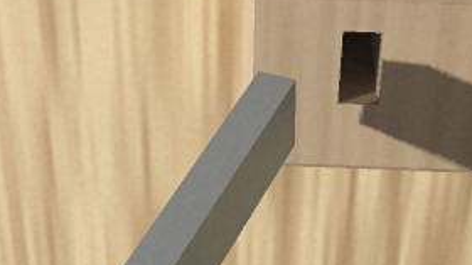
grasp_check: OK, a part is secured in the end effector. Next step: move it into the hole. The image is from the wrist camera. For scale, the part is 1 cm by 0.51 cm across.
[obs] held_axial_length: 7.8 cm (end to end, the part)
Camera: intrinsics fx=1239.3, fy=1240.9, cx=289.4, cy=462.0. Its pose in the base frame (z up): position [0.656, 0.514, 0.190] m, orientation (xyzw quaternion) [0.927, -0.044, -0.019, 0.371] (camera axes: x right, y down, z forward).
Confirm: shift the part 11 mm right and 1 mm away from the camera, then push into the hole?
No. Swing the part's tail end 21 deg right and 5 deg towards the camera, pivoting on its tip. Then make that move, and push it straight in.
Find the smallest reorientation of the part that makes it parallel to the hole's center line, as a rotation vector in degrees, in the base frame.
[-4, 21, 0]
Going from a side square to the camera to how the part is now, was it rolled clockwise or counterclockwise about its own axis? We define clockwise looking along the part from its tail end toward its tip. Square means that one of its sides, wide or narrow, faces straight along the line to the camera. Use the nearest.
Counterclockwise
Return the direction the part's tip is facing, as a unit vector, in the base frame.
[0.36, 0.07, -0.93]
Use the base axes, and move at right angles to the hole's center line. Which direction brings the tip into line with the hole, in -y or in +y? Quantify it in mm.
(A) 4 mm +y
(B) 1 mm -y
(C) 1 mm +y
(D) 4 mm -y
B
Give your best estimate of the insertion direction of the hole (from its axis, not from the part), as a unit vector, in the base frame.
[0.00, 0.00, -1.00]
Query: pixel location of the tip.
[277, 108]
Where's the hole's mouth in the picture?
[360, 68]
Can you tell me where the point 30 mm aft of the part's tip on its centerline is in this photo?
[185, 249]
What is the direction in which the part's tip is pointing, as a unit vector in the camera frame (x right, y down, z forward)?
[0.35, -0.72, 0.60]
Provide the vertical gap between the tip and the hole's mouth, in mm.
12 mm
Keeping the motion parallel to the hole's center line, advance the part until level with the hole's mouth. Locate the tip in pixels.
[277, 68]
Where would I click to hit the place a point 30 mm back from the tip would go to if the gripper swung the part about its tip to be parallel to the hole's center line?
[274, 236]
